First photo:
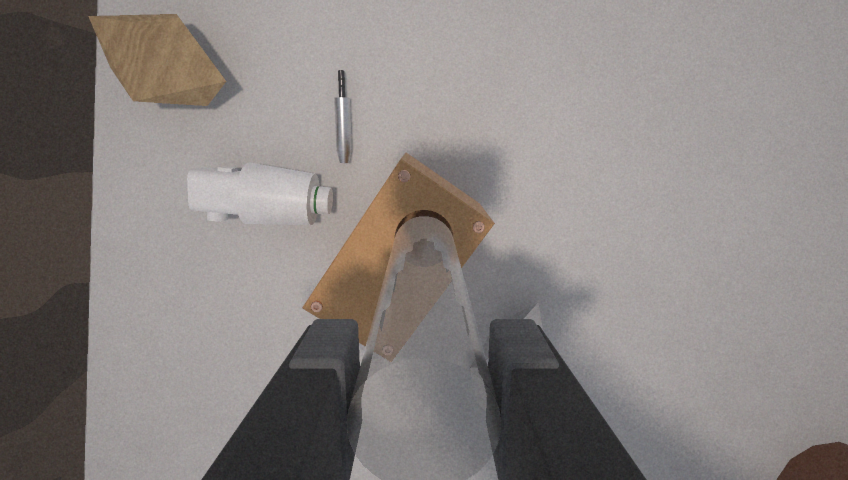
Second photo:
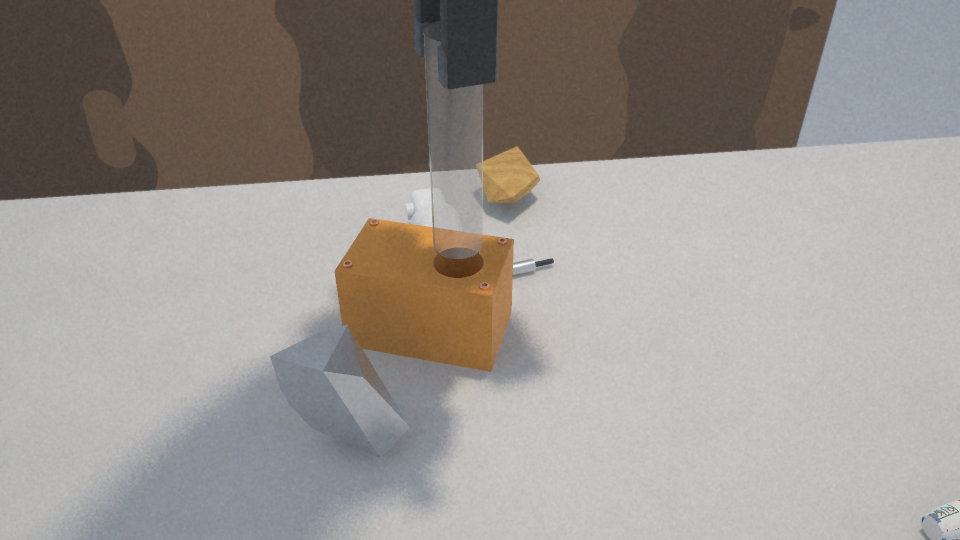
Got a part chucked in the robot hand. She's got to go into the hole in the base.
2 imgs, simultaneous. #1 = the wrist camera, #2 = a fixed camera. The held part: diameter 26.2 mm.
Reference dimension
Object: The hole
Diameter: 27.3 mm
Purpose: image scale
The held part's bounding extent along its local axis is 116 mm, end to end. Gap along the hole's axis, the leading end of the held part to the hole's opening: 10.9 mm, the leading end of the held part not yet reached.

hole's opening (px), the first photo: (424, 238)
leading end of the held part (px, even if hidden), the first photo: (424, 245)
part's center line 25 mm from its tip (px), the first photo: (424, 262)
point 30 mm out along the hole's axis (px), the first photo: (424, 258)
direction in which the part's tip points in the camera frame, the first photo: [0.00, -0.25, 0.97]
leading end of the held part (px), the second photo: (458, 245)
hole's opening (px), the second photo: (458, 262)
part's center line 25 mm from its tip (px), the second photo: (457, 206)
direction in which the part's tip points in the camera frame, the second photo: [0.00, 0.79, 0.61]
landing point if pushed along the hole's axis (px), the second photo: (458, 262)
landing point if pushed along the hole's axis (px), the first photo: (424, 238)
